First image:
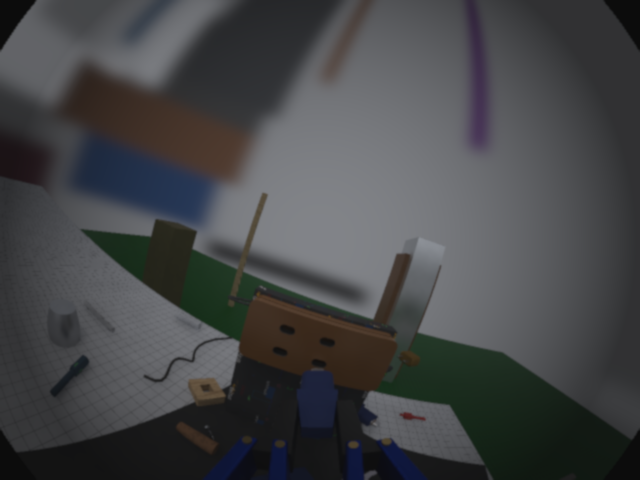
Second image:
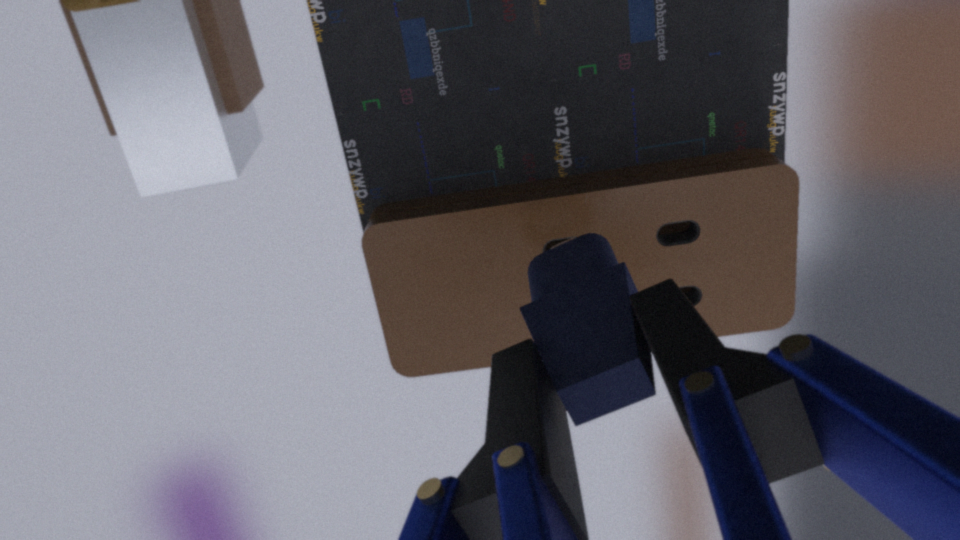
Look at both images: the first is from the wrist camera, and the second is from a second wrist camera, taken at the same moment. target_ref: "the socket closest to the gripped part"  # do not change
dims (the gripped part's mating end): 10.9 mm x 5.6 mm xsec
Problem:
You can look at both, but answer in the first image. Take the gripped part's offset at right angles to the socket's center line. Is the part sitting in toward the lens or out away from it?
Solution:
out

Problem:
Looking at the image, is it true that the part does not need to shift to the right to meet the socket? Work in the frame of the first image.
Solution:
No

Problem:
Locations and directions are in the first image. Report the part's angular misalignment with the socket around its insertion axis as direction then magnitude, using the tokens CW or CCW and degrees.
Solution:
CCW 18

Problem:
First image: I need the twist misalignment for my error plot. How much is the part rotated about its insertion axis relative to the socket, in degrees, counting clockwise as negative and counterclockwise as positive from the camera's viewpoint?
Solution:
18°

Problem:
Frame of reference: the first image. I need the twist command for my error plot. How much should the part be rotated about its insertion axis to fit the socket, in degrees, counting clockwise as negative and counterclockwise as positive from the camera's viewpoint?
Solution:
-18°
